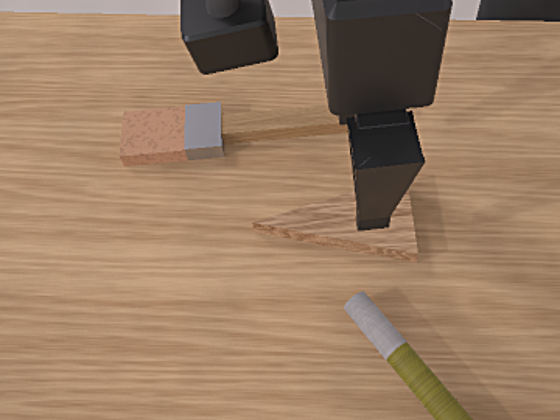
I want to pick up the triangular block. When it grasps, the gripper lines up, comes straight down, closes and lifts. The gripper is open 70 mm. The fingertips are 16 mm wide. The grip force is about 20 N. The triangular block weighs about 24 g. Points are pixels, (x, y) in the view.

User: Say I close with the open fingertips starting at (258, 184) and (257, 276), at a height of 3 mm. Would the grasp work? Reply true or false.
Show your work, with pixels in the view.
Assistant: Way in: clear.
The fingers overlap it by 10 mm from their tips.
Width at the pads: 5 mm
Once gripped, the pads press on it about 15° from head-on.
Weight: about 24 g
Center of mass: (358, 220), 64 mm horizontally from the middle of where it's gripped
The pads can hold that.
Answer: true
